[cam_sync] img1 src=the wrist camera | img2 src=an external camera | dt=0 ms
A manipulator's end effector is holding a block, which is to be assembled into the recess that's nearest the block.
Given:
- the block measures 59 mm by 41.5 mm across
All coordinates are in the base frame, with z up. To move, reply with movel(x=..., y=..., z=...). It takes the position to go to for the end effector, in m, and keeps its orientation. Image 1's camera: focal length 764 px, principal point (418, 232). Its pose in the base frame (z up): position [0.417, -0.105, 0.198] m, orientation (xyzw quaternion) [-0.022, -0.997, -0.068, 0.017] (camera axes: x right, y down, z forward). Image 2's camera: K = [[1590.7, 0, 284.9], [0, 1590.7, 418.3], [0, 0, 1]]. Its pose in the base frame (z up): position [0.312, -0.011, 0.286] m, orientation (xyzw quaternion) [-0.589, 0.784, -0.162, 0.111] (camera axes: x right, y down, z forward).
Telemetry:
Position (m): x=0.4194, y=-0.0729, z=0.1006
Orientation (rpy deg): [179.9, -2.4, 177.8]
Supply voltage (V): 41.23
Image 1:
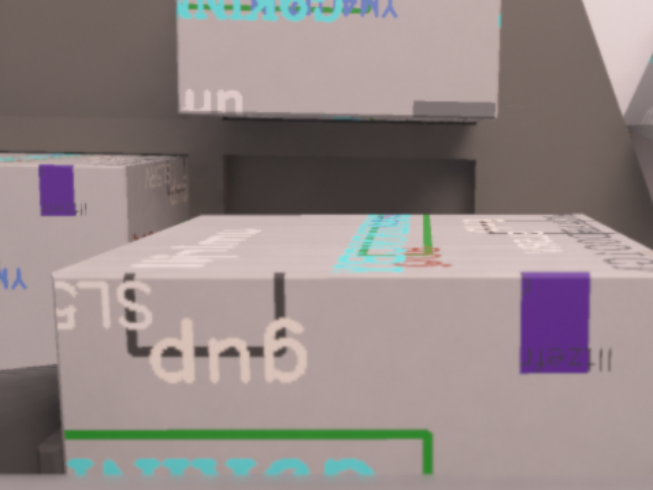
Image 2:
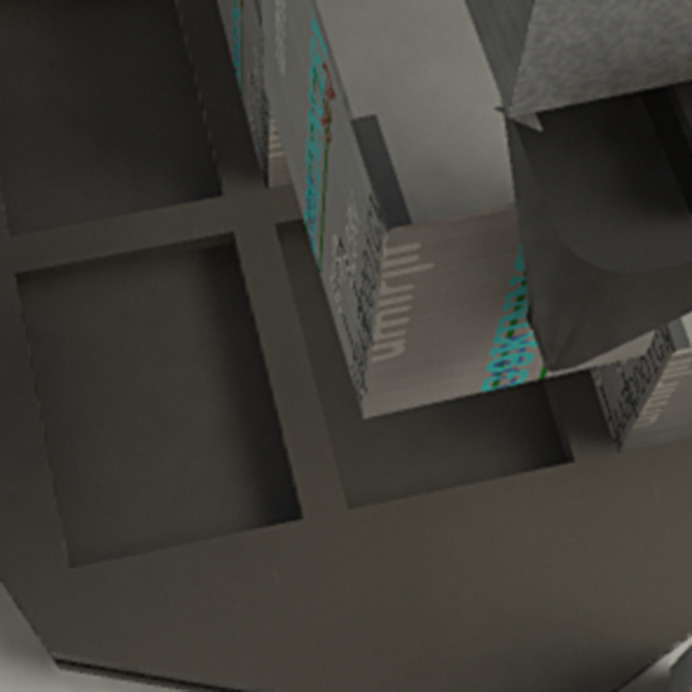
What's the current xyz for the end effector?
x=0.4194, y=-0.0729, z=0.1006
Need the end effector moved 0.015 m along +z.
movel(x=0.4194, y=-0.0729, z=0.1156)
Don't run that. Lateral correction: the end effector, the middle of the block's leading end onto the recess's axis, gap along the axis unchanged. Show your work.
Now at x=0.4194, y=-0.0729, z=0.1006
Move by x=0.0102, y=-0.0061, z=0.0000
x: 0.4194 + 0.0102 = 0.4296
y: -0.0729 - 0.0061 = -0.0790
z: 0.1006 + 0.0000 = 0.1006
So: movel(x=0.4296, y=-0.0790, z=0.1006)
